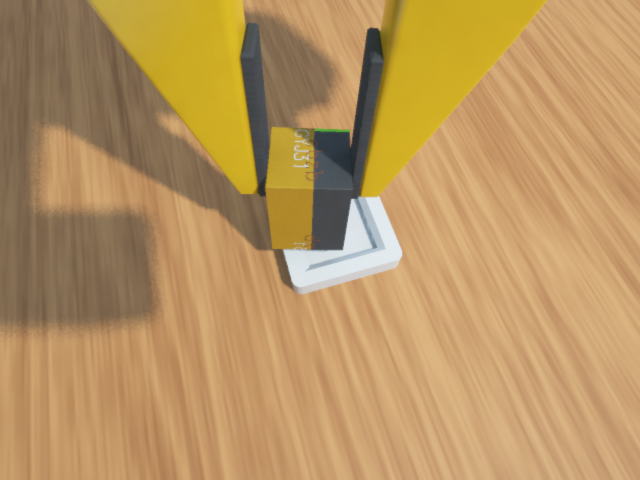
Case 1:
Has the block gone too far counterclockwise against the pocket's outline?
No
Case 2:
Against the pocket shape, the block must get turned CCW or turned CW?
CCW
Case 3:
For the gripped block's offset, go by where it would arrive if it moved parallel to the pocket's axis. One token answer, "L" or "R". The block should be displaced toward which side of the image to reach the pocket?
R
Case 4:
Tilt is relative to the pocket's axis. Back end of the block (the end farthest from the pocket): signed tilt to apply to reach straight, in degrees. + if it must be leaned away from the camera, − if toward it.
-7.7°
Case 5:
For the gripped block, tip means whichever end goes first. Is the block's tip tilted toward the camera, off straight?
Yes.
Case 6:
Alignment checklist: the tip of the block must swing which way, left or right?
right
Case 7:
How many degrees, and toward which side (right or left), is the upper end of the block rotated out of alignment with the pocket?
2.1° to the right
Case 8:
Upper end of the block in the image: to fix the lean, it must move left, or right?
left
